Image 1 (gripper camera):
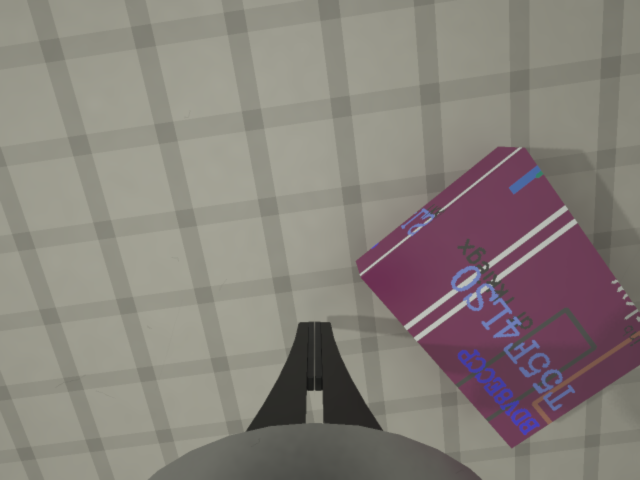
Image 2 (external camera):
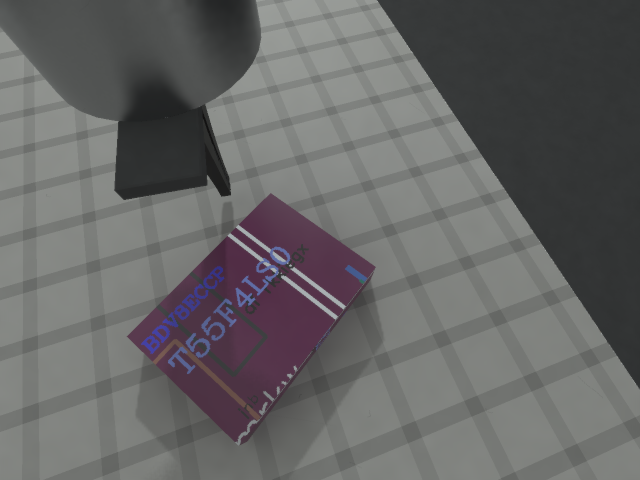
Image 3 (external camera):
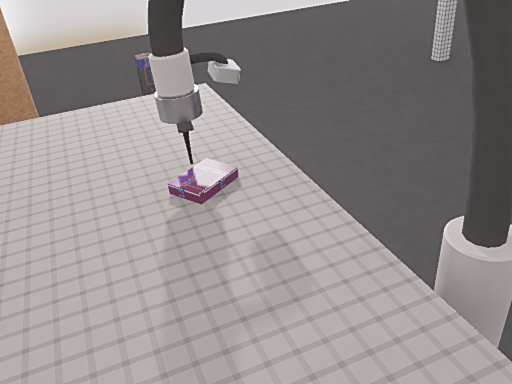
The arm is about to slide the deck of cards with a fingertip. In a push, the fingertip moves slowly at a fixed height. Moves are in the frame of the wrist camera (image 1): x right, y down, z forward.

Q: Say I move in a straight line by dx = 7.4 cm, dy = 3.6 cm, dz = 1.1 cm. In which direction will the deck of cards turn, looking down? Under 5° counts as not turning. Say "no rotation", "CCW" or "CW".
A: CCW

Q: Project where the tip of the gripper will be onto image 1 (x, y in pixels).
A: (492, 407)

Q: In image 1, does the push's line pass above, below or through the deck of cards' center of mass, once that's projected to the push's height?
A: Below it

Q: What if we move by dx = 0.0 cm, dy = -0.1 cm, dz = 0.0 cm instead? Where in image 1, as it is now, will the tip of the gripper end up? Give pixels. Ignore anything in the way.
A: (314, 324)
